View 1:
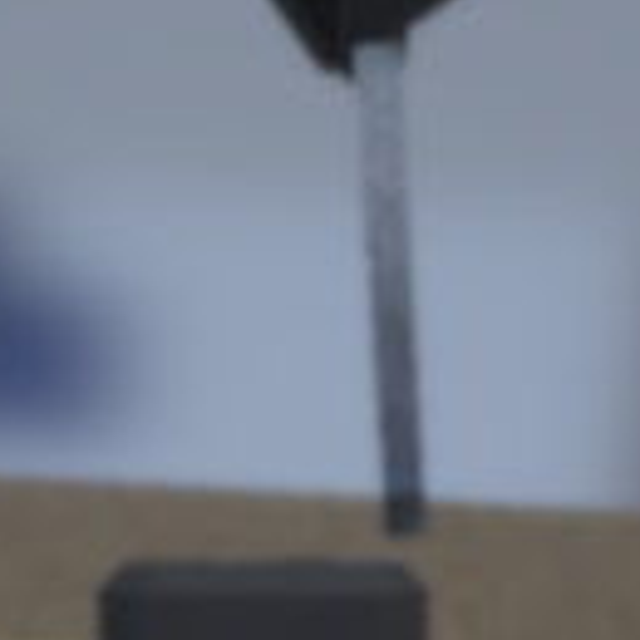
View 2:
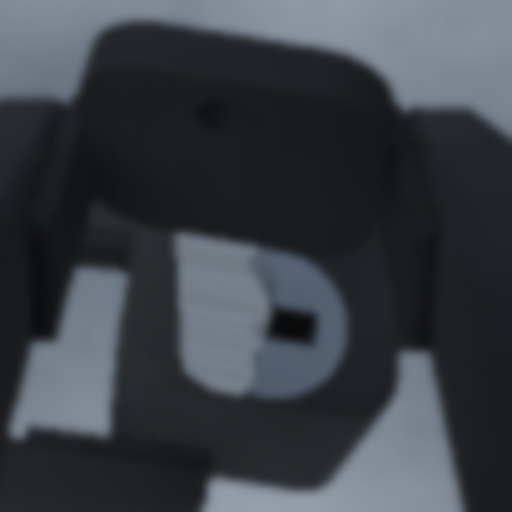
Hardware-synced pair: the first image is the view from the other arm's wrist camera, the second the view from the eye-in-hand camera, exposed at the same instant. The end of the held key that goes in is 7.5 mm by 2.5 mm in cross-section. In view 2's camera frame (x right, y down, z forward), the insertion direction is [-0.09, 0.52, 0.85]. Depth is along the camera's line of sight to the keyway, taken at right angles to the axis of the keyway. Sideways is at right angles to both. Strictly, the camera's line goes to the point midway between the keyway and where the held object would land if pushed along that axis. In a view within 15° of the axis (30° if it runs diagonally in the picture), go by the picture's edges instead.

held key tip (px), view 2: (229, 378)
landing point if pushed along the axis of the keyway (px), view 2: (227, 384)
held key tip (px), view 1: (404, 536)
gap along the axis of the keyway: 1.6 mm
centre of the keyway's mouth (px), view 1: (307, 560)
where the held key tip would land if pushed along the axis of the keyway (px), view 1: (404, 561)
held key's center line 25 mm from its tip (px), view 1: (378, 109)
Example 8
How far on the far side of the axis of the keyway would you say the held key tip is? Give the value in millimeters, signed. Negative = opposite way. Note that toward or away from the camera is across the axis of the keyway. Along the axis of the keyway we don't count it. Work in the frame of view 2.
-6.7
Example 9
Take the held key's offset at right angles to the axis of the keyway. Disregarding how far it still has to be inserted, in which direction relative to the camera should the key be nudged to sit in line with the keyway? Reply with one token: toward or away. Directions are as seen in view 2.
away
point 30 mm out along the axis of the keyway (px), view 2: (328, 181)
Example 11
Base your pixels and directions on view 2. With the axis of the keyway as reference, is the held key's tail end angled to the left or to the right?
left
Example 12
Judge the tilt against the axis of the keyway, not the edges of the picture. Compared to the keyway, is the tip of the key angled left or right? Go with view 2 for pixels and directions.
Right.
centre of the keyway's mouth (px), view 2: (272, 322)
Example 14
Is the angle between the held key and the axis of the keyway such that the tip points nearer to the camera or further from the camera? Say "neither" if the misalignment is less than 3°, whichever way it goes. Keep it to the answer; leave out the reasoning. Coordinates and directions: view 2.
nearer
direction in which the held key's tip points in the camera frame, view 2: [0.00, 0.61, 0.79]
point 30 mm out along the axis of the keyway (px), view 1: (310, 77)
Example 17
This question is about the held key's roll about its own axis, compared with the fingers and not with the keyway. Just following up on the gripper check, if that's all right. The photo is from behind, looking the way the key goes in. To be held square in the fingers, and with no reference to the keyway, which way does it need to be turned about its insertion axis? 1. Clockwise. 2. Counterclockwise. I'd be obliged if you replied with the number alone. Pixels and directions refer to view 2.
2
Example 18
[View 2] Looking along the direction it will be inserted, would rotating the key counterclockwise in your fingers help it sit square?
Yes
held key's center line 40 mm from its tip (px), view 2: (234, 121)
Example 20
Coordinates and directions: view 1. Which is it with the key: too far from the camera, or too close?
Too close to the camera, 2.8 mm.
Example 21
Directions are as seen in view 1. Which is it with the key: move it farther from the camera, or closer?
Move it farther from the camera, 2.8 mm.
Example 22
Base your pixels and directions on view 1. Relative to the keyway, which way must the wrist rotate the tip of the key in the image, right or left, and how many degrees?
Left, 5 degrees
